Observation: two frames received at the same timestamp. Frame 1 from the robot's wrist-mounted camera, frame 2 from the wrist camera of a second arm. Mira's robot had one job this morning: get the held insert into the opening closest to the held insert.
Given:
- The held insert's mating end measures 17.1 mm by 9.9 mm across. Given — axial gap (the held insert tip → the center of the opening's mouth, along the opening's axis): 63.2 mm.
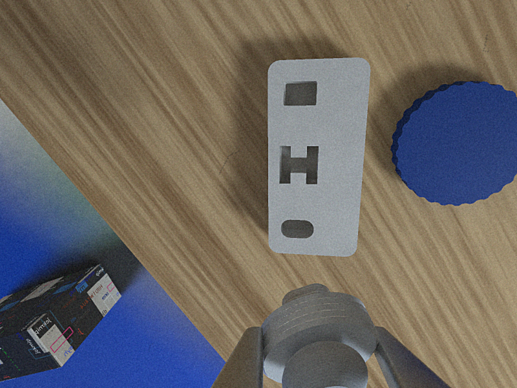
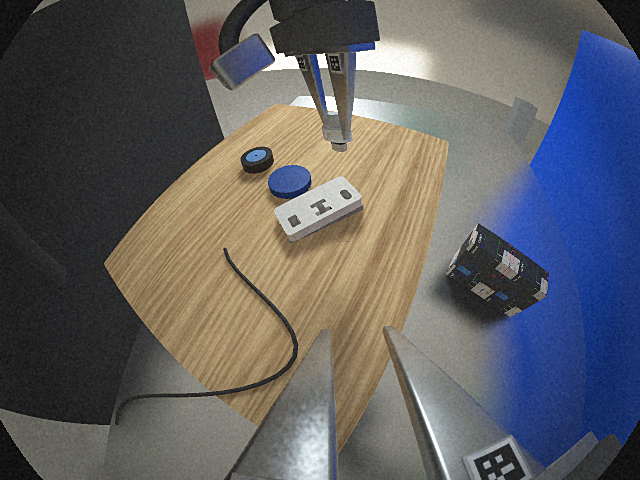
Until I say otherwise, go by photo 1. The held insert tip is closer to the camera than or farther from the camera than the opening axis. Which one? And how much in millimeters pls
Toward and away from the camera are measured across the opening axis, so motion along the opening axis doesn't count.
0.2 mm farther

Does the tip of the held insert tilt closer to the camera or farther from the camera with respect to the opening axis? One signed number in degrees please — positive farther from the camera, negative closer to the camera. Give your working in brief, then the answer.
Tip at [306, 298]
30 mm back along its center line: [321, 367]
If it were straight, that would be at [305, 366]
The difference has a component of 0.3 px farther from the camera
At about 3.22 px/mm, that's 0.3 / 3.22 = 0.1 mm
Its rear end leans asin(0.1 / 30) = 0° that way
=> 0

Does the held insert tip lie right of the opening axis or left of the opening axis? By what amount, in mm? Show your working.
Tip at [306, 298], opening at [297, 229]
Gap along the axis ≈ 63.2 mm
Pushed straight in, it lands at [307, 230]
Its miss has a component of 9.9 px right
Scale that way ≈ 1.89 px/mm
Offset = 9.9 / 1.89 = 5.2 mm
=> 5.2 mm right

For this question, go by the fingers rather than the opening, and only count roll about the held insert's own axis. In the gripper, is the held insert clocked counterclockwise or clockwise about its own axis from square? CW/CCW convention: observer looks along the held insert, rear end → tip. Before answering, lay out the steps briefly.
Across its tip, its midline runs from [284, 305] to [328, 291]
Square in the fingers, that would run from [282, 298] to [329, 298]
So it's rolled about 20° counterclockwise
=> counterclockwise

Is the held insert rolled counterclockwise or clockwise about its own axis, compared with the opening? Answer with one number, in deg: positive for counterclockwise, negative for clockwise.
20
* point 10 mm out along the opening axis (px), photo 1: [296, 236]
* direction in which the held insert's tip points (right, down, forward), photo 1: [0.01, -0.28, 0.96]
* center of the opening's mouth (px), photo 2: [345, 194]
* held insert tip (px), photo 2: [339, 149]
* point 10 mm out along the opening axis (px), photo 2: [345, 188]
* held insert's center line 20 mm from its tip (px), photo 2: [336, 131]
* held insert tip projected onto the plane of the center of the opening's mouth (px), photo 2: [343, 191]

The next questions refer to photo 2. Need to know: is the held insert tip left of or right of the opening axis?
left

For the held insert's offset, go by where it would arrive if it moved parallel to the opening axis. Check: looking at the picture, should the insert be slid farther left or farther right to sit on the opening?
Farther right
